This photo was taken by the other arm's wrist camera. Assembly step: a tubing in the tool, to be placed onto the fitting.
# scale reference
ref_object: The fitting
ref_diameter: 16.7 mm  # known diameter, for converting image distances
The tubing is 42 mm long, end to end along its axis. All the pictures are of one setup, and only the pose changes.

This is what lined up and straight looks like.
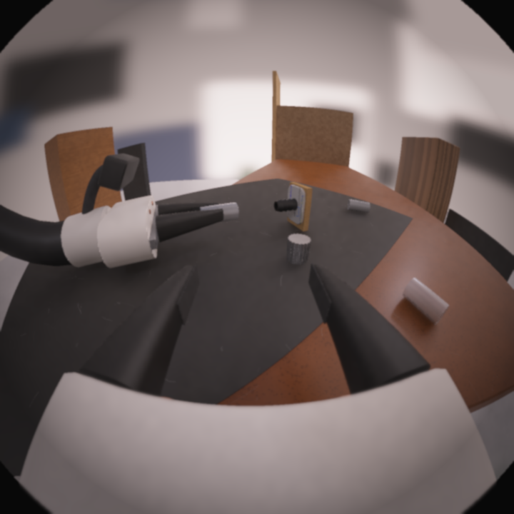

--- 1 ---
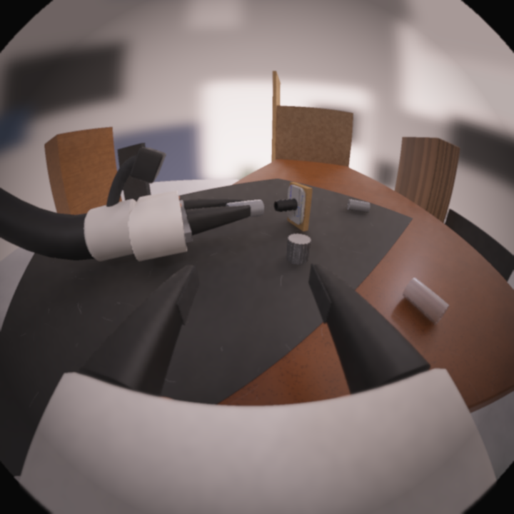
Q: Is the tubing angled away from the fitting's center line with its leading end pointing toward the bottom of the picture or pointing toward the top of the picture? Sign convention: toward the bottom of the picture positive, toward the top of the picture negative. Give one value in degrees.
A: 0

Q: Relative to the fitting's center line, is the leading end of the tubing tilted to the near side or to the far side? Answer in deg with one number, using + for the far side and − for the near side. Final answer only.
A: 0
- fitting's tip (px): (276, 206)

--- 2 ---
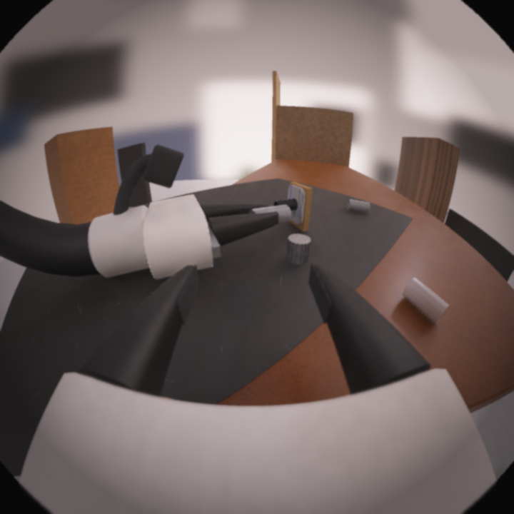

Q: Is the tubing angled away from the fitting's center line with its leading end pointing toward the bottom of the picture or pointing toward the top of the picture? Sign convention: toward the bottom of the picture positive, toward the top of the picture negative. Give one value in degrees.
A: -1

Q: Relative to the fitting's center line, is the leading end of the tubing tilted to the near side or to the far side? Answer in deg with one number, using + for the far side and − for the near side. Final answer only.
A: 3
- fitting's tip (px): (276, 206)

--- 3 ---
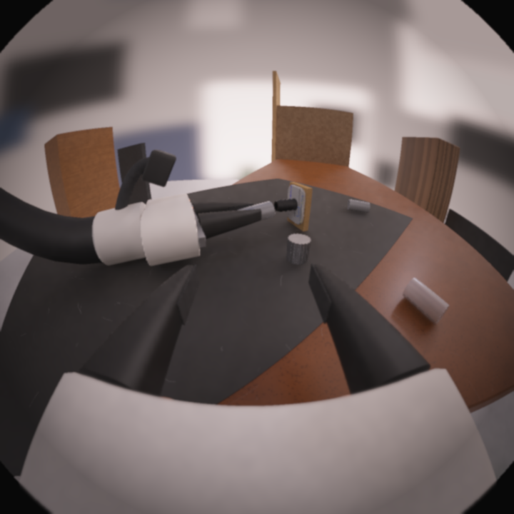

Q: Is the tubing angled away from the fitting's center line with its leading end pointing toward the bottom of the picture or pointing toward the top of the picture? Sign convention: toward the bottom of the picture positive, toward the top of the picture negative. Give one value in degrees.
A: -9

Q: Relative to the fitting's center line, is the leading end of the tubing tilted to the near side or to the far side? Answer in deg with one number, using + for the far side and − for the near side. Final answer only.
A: -3
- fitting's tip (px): (276, 206)

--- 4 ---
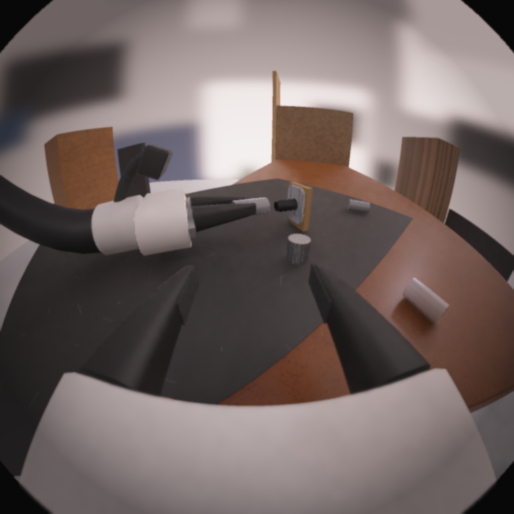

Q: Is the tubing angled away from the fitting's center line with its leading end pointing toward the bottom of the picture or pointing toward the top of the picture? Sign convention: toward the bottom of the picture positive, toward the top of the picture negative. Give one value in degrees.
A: 0

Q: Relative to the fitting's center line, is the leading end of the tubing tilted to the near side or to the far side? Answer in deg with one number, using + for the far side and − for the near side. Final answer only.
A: 0
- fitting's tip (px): (276, 206)

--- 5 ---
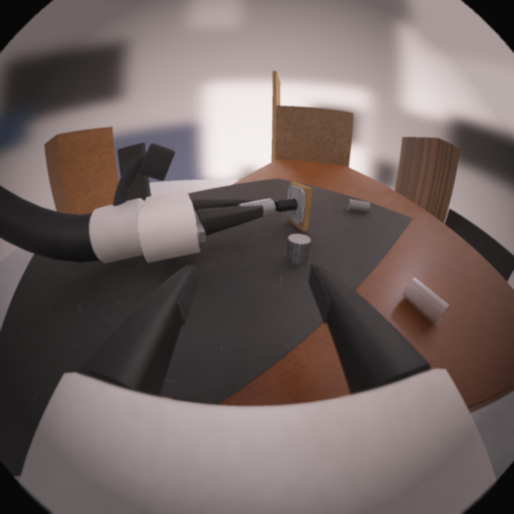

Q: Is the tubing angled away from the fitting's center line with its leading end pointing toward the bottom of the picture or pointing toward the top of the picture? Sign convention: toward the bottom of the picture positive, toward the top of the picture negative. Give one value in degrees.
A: -4

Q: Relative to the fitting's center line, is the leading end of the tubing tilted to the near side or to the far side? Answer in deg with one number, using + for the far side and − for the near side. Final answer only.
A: 7
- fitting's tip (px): (276, 206)

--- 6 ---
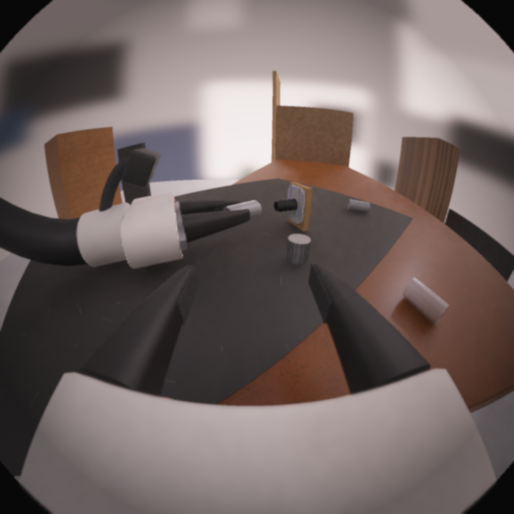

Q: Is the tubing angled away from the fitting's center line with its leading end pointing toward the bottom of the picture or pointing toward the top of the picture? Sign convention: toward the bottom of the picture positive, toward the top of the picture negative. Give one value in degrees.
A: -6

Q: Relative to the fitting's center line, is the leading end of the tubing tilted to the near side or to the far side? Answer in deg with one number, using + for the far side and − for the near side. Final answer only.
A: 18
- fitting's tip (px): (276, 206)

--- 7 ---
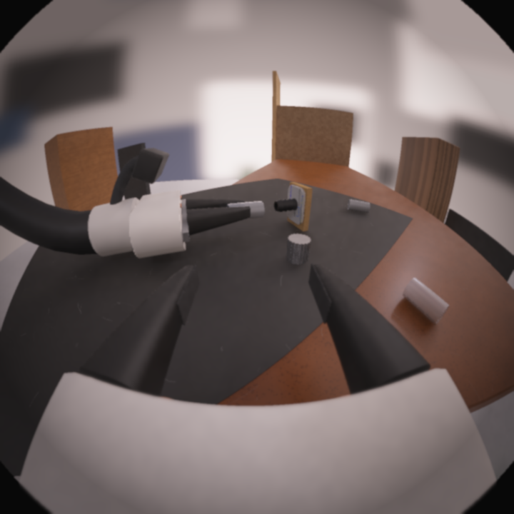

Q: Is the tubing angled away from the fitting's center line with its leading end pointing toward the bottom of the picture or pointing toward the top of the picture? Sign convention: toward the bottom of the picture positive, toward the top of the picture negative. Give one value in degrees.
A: 2

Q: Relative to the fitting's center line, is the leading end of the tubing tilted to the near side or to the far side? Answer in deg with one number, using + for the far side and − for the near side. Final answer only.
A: -3
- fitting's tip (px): (276, 206)
